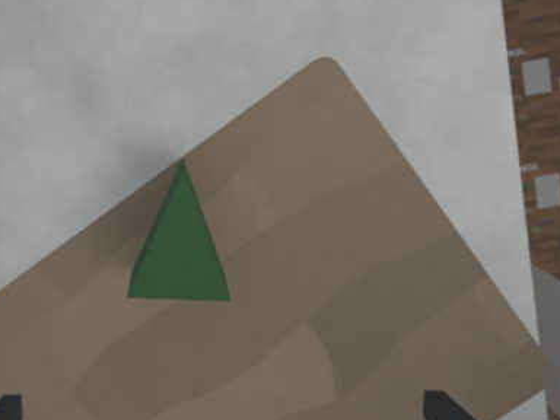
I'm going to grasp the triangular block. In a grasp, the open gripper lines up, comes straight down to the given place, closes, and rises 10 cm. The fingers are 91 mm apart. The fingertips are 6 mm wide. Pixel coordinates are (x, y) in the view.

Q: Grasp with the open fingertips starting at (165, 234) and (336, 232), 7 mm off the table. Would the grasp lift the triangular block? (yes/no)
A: no
